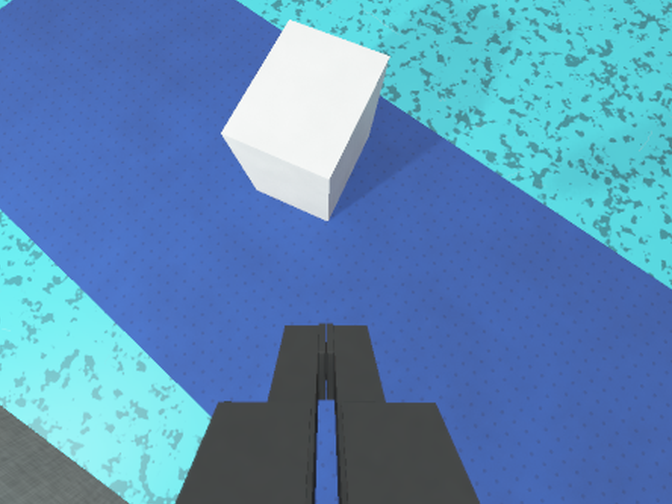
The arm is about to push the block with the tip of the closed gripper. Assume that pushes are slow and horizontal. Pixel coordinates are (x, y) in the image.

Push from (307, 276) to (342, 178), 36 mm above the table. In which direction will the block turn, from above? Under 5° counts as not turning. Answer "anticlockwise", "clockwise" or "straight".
anticlockwise
